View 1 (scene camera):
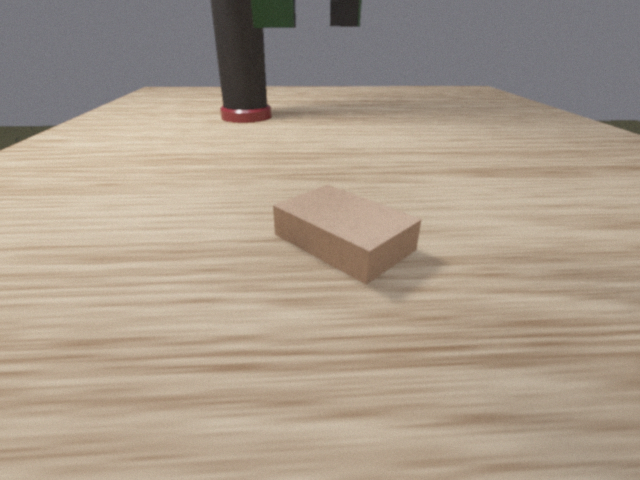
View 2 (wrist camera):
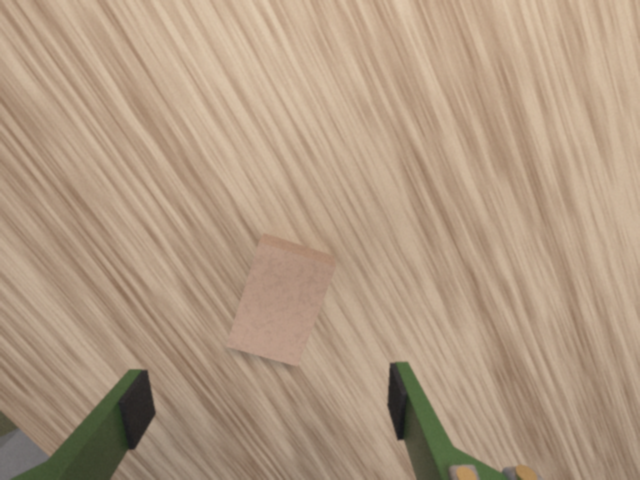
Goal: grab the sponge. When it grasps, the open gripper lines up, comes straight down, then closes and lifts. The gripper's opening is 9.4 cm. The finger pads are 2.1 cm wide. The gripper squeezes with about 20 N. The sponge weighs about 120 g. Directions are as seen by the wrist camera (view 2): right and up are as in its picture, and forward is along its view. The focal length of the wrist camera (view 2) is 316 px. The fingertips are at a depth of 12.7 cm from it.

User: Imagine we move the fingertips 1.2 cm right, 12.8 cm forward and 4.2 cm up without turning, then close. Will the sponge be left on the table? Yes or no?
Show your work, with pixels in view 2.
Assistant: Open fingertips: [252, 262] and [368, 259]
Their height above the table: 1.1 cm
Way in: a finger hits the sponge at [249, 281].
Answer: Yes
